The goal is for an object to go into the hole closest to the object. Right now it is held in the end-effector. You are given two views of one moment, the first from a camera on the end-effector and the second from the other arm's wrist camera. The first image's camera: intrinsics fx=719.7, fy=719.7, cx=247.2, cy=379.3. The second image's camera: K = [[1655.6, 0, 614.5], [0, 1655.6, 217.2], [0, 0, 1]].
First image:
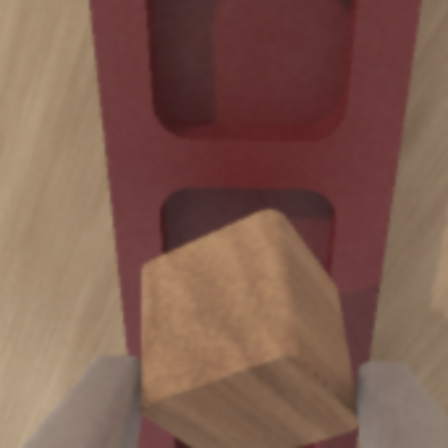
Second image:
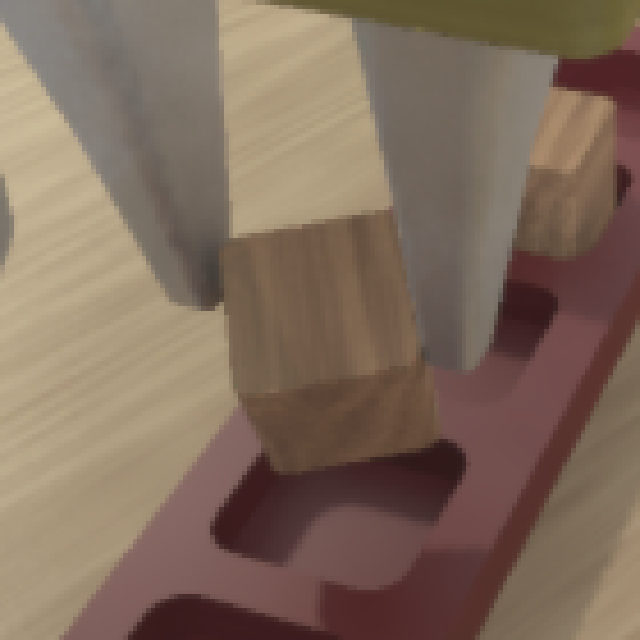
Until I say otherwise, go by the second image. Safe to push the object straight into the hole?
No. Tilt the object's rear end 6° to the right and 20° further from the camera, pivoting on its leading end. Roll it 30° clockwise, as seen from its rear end. Move the object 2.6 mm to the left and 5.2 mm nearer to the camera. Then push it straight in.
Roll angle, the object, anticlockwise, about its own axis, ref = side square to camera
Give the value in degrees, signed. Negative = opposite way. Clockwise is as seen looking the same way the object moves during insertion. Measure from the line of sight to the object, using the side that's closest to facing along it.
-11
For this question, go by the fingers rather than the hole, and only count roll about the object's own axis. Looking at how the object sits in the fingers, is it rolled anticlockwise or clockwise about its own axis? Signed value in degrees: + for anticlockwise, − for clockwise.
29
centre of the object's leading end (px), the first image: (242, 281)
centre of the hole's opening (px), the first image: (247, 268)
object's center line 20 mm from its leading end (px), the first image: (253, 402)
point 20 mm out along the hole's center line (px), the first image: (244, 338)
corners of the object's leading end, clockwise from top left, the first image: (134, 267), (276, 203), (342, 294), (216, 342)
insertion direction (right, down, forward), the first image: [0.02, -0.61, 0.79]
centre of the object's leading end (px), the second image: (348, 384)
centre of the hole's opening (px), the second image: (341, 493)
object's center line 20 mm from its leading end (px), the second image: (321, 309)
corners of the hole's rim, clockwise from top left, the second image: (297, 401), (479, 447), (392, 598), (195, 542)
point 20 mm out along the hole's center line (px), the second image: (326, 380)
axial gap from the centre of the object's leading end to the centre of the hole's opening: 14.1 mm
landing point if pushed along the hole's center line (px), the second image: (358, 462)
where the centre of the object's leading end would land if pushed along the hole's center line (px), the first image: (244, 236)
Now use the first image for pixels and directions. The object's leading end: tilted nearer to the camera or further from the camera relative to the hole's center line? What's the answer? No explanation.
nearer
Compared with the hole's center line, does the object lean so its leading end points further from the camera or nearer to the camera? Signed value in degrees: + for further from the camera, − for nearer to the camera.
-20
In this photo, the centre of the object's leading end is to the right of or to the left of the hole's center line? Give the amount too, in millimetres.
left, 0.6 mm
